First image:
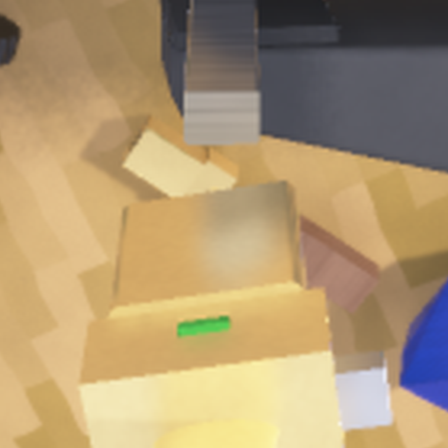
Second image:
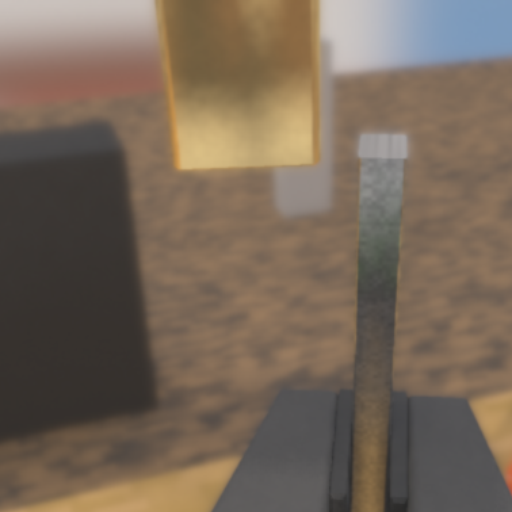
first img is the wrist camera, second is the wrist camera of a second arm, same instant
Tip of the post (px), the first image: (221, 118)
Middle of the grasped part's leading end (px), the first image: (217, 261)
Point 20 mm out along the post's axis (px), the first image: (221, 218)
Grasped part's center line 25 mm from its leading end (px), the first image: (215, 410)
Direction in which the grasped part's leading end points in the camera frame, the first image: [0.09, -0.50, 0.86]
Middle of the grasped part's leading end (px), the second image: (247, 140)
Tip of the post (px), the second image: (383, 145)
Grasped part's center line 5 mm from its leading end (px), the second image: (244, 81)
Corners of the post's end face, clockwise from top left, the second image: (359, 133), (407, 134), (408, 158), (357, 157)
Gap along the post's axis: 0 mm
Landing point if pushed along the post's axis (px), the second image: (247, 141)
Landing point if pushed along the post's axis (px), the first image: (217, 260)
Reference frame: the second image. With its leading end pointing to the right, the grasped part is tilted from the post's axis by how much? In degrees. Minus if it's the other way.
0
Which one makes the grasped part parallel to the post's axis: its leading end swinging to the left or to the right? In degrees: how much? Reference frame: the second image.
0°
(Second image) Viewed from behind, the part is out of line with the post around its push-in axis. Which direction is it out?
Counterclockwise
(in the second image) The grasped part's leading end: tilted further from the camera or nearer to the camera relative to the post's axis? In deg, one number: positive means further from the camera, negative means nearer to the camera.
0
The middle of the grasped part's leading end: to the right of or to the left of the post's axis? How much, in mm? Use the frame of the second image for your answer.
Left, 11 mm
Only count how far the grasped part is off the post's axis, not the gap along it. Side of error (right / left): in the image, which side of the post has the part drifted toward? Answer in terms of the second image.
Left
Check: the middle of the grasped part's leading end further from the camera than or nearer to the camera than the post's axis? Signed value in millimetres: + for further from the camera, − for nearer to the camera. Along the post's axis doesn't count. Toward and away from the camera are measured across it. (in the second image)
1
